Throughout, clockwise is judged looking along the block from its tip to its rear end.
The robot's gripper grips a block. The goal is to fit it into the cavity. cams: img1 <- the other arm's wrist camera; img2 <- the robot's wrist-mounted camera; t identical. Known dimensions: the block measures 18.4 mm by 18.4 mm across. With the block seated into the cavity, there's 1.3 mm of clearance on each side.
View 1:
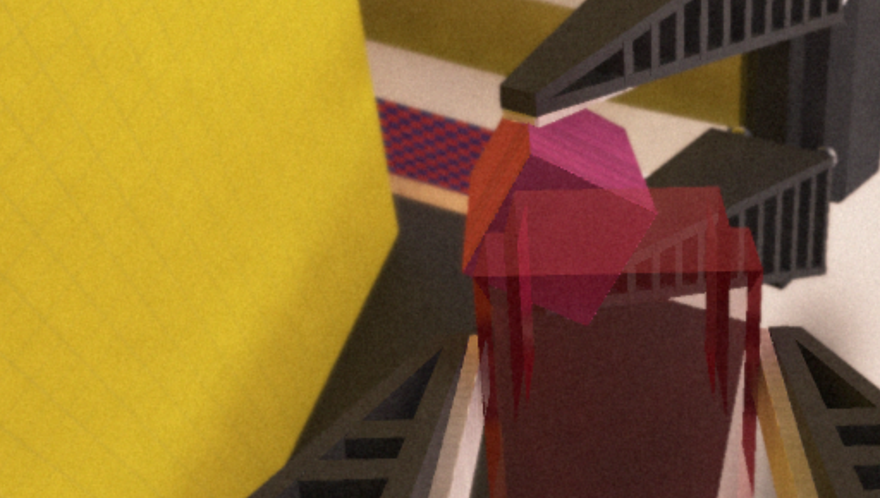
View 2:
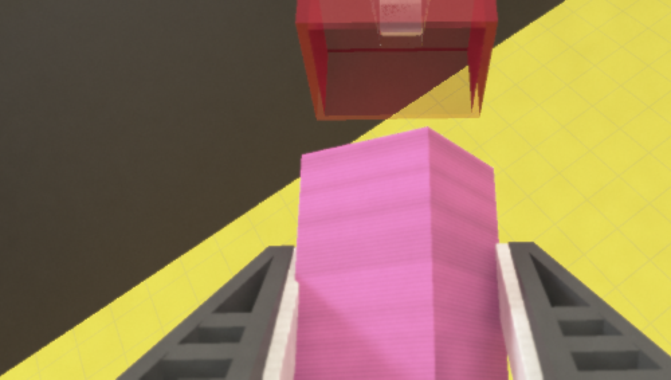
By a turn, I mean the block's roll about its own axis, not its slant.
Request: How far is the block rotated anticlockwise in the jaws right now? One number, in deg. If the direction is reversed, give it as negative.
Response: -31

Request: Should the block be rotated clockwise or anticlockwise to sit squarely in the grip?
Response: anticlockwise

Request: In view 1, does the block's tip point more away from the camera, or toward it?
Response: toward
